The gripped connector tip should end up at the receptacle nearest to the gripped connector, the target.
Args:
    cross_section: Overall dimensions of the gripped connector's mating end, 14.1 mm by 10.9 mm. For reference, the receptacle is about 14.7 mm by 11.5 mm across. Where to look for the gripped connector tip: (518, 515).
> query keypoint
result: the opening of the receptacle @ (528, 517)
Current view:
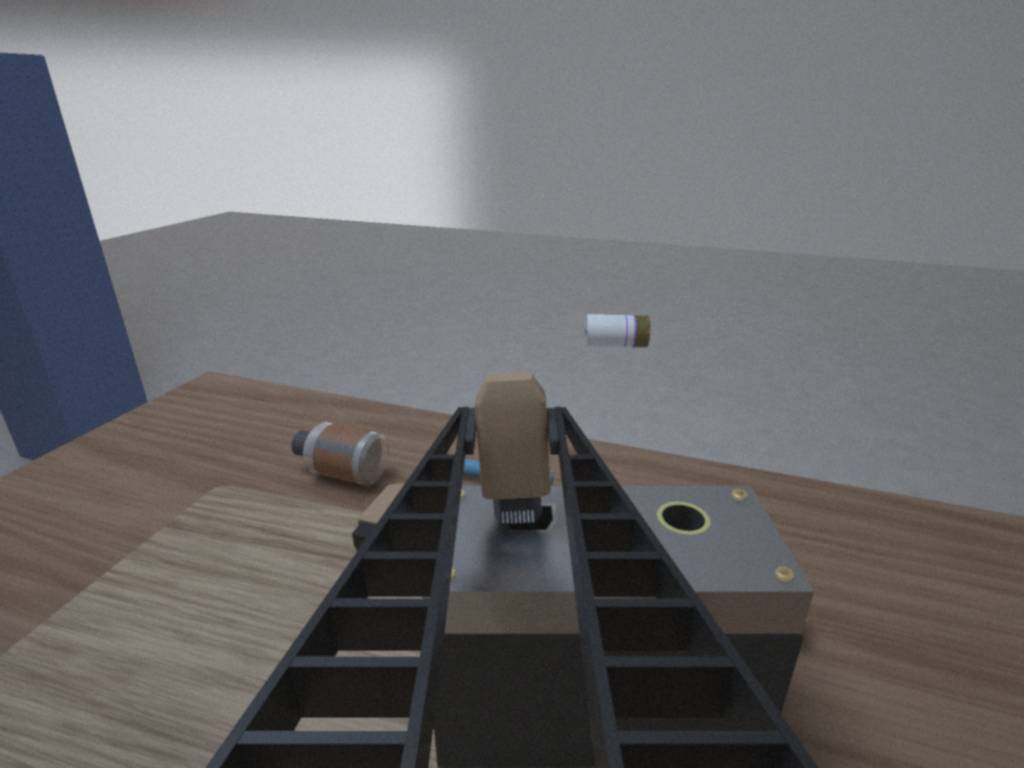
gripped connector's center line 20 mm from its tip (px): (514, 451)
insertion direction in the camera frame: [0.00, 0.90, 0.44]
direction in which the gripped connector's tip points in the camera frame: [0.06, 0.97, 0.25]
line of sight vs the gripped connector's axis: 63°
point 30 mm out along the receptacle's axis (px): (529, 431)
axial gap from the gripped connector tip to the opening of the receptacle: 3 mm
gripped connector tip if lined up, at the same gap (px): (528, 510)
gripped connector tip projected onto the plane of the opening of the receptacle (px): (518, 522)
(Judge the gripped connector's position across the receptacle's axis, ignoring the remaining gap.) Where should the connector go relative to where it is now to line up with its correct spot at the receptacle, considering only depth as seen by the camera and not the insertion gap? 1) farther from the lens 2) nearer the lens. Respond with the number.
1
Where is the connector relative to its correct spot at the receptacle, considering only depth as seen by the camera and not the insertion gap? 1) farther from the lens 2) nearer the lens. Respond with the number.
2
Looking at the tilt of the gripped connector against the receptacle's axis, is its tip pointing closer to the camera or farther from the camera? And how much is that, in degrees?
11° closer
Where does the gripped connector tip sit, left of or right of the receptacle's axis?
left
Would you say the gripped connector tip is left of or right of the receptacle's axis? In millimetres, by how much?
3 mm left
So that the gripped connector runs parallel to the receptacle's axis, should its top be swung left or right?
right
